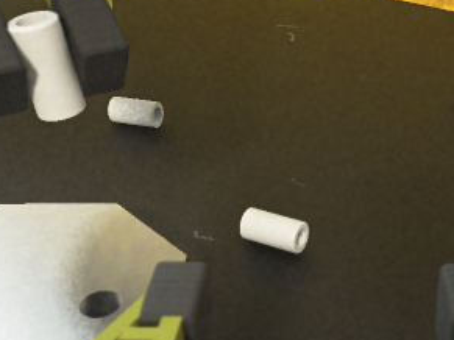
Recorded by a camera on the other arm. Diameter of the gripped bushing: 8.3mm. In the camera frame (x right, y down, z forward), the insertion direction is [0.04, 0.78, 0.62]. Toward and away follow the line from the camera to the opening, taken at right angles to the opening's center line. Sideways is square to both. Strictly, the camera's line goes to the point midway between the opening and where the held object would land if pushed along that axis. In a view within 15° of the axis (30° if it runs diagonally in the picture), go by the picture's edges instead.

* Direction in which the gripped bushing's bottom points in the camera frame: [0.11, 0.78, 0.62]
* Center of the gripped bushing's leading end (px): (61, 109)
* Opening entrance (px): (100, 303)

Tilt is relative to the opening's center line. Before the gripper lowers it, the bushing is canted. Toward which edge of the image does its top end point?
Left

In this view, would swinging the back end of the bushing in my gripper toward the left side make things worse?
Yes

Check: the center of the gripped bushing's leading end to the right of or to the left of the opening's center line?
Right

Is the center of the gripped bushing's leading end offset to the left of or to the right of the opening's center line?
Right
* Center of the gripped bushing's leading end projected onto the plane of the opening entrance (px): (112, 304)

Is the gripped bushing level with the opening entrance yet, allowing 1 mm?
No
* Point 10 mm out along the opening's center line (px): (90, 266)

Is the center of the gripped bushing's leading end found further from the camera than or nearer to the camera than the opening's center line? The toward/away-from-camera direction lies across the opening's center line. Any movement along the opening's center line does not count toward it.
Nearer

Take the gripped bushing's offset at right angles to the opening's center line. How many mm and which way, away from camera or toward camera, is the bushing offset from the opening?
1.1 mm toward the camera.
